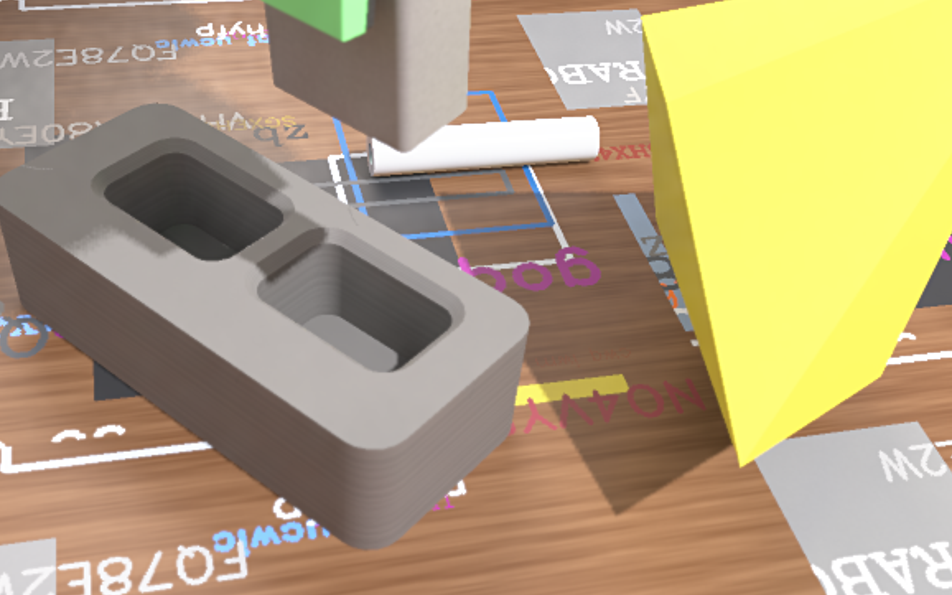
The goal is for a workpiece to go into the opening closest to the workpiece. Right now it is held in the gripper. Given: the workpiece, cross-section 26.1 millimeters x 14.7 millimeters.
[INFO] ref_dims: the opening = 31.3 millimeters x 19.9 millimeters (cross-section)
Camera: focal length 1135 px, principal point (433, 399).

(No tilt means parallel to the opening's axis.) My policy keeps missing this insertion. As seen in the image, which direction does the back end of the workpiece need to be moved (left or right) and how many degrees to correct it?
Right, 3.5 degrees

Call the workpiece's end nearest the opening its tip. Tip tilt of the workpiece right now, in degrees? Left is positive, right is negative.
-3.5°

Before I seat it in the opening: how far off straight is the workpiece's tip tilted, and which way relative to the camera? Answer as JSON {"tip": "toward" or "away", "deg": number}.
{"tip": "away", "deg": 3.8}

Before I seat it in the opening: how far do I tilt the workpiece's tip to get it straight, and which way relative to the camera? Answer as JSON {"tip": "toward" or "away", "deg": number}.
{"tip": "toward", "deg": 3.8}

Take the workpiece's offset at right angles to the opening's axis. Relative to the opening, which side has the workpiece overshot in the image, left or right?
Right

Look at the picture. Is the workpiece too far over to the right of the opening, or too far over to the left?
right

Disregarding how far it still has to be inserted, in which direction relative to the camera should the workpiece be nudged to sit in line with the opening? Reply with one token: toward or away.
toward

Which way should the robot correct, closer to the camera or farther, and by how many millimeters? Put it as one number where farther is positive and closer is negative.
-0.8 mm

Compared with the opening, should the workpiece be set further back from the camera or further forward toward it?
Further forward
